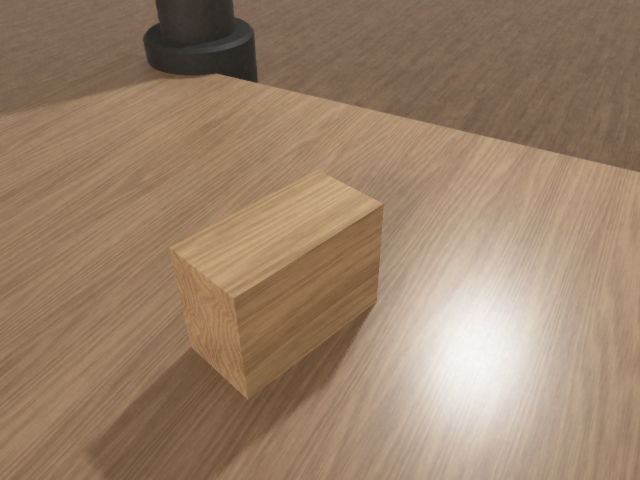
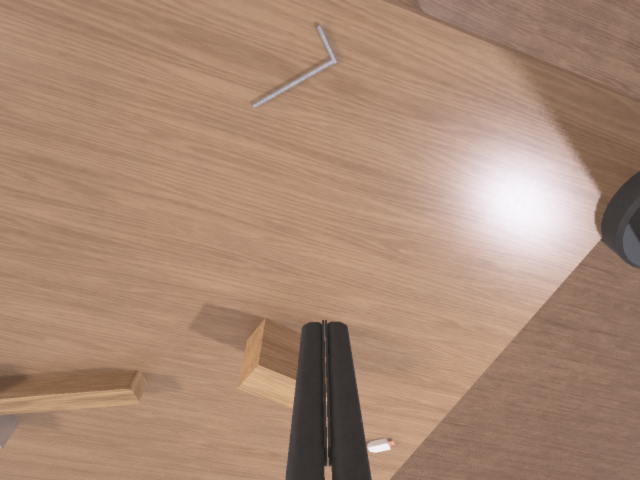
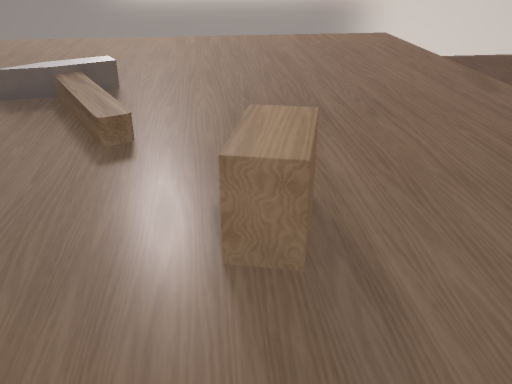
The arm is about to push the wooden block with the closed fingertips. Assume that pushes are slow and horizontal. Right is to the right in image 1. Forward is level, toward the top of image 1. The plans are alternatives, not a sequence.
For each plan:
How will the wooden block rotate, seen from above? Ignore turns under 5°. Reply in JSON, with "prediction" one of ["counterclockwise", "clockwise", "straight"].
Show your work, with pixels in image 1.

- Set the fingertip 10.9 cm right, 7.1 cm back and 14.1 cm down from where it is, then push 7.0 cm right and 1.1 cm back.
Center of mass: [284, 277]
Path: [110, 304] to [286, 324]
Looking along the push, its line passes 1.6 cm right of the center of mass.
Pushing on the right turns it counterclockwise.
Answer: {"prediction": "counterclockwise"}

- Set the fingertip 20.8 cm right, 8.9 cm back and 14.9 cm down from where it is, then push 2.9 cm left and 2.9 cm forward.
Center of mass: [284, 277]
Path: [364, 352] to [289, 298]
Looking along the push, its line passes 0.5 cm right of the center of mass.
Pushing on the right turns it counterclockwise.
Answer: {"prediction": "counterclockwise"}

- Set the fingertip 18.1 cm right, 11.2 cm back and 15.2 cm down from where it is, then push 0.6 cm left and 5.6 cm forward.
Center of mass: [284, 277]
Path: [291, 410] to [281, 298]
Looking along the push, its line passes 0.2 cm left of the center of mass.
The fingertip meets that side 38° from head-on, so it slides along it, and the force ends up left of the center of mass.
That turns it clockwise.
Answer: {"prediction": "clockwise"}
